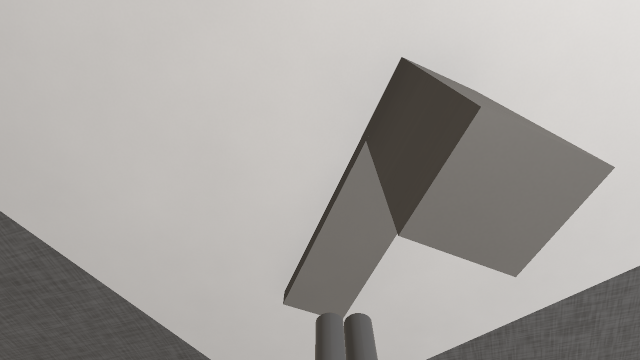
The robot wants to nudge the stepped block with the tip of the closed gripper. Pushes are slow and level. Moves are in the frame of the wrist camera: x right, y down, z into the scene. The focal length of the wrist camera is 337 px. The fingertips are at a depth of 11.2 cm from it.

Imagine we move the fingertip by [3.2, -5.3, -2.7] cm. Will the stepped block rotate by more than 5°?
Yes

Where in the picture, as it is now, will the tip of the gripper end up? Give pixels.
[479, 163]

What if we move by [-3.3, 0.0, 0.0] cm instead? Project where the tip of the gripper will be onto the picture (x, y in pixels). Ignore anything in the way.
[243, 326]

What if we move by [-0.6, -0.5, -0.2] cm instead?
[326, 315]

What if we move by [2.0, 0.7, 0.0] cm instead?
[403, 348]
